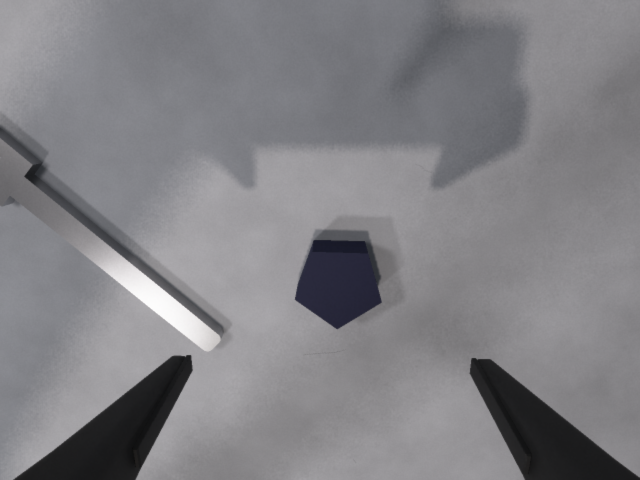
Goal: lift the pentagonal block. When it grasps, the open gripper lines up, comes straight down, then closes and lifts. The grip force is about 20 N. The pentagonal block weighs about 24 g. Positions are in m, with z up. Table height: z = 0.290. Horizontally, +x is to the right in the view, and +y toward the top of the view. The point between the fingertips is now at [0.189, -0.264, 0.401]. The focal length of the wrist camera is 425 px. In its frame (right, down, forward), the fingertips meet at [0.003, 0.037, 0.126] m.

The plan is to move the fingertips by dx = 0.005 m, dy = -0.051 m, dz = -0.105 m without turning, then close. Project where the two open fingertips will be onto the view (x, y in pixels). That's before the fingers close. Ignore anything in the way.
[266, 335] and [410, 336]

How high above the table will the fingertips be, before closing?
0.006 m

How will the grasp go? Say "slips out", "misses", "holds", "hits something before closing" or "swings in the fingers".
misses

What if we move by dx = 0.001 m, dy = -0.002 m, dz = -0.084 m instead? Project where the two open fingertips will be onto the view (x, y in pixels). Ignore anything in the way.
[248, 267] and [417, 267]

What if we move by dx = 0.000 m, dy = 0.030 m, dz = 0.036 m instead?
[120, 333] and [546, 337]

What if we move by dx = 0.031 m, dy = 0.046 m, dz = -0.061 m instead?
[305, 176] and [512, 176]

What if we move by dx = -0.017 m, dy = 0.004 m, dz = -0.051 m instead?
[188, 283] and [388, 284]
